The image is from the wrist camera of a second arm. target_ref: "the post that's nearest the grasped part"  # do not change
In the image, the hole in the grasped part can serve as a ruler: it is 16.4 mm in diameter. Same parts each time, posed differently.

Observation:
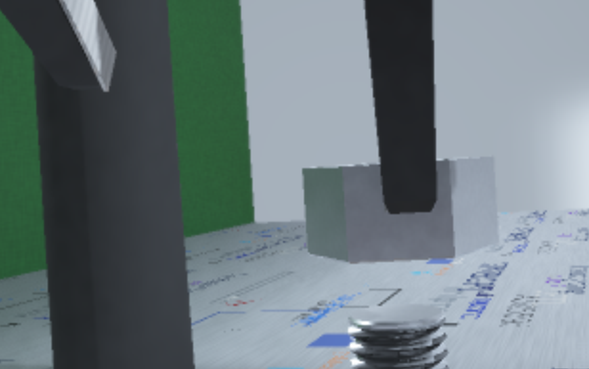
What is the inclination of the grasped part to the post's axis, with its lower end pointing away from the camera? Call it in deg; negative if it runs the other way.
0
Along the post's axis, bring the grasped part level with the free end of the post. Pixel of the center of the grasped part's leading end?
[406, 315]

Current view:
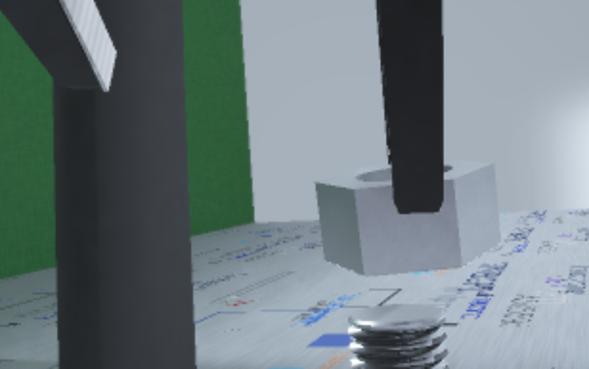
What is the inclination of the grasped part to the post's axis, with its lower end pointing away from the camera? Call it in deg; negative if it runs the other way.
7
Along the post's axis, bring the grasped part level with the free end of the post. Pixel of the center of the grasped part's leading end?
[415, 303]

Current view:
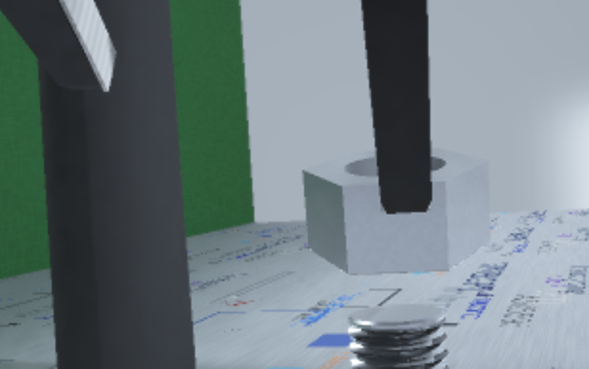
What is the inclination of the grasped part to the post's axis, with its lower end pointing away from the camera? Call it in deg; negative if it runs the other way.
12
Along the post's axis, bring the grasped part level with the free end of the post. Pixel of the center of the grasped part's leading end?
[402, 307]

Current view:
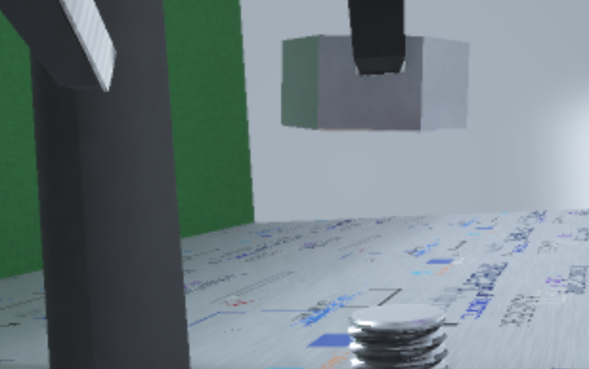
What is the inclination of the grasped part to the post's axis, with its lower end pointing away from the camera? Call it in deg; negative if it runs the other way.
5
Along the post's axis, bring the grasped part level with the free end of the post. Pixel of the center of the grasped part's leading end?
[385, 311]

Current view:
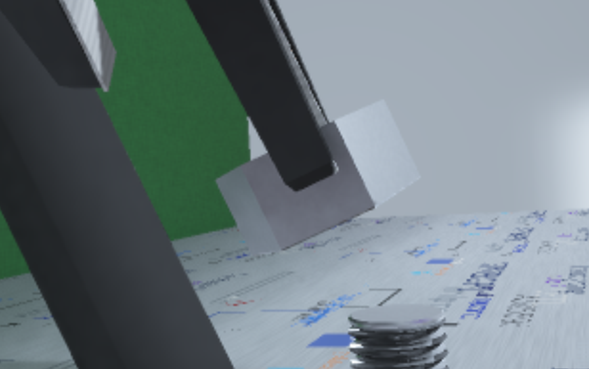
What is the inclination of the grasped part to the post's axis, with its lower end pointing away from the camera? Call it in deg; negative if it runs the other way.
2
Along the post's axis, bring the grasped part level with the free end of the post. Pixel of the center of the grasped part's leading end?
[342, 316]

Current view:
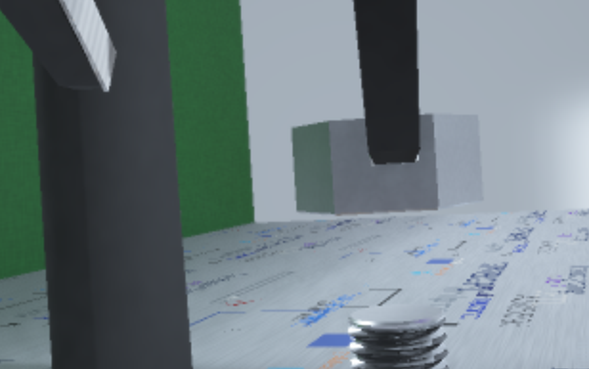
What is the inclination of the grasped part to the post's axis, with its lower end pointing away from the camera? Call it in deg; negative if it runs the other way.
0
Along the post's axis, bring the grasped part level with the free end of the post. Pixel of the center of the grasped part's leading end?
[396, 312]
